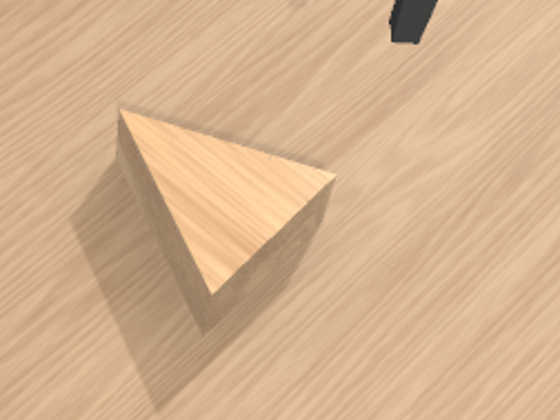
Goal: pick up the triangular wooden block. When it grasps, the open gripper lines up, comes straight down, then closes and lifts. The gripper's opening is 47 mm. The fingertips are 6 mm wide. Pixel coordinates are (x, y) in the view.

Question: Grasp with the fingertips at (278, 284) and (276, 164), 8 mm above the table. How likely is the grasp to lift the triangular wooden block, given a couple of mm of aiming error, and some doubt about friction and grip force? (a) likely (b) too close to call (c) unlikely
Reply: b
